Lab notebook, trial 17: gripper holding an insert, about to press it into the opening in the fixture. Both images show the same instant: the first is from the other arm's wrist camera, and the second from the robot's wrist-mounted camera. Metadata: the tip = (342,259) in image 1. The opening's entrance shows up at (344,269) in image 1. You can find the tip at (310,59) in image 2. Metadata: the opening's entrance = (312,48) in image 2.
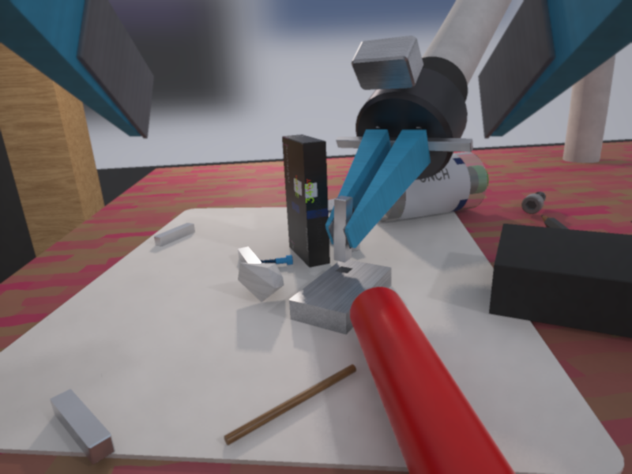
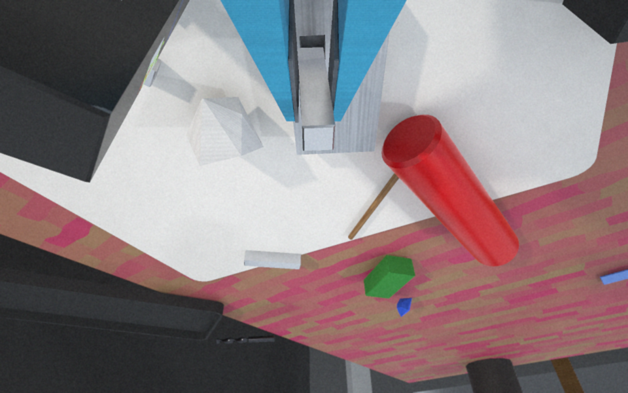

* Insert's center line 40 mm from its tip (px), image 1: (343,202)
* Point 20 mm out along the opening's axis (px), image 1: (343,242)
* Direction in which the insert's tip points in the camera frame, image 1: [0.01, 0.93, 0.36]
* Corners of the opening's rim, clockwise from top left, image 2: (299,36), (325,34), (325,59), (301,61)
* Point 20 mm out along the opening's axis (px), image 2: (313,77)
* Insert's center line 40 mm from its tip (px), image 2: (317,132)
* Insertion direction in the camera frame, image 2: [-0.02, -0.77, 0.64]
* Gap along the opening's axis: 8 mm
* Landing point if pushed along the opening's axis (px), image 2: (310,48)
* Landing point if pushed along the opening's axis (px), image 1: (342,269)

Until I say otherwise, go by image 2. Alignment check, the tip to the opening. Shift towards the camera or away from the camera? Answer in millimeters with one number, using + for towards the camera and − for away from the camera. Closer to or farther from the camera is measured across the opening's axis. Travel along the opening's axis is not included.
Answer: 0

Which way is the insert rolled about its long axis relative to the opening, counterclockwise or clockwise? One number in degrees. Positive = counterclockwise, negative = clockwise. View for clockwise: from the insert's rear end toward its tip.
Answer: -3

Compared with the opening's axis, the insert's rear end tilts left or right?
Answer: Right

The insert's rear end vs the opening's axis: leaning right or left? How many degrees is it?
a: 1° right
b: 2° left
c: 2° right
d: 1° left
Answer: c

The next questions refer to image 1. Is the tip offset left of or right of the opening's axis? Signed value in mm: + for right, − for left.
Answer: -1

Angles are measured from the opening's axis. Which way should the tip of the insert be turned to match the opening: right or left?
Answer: Right

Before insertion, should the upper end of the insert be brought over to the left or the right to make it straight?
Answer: left
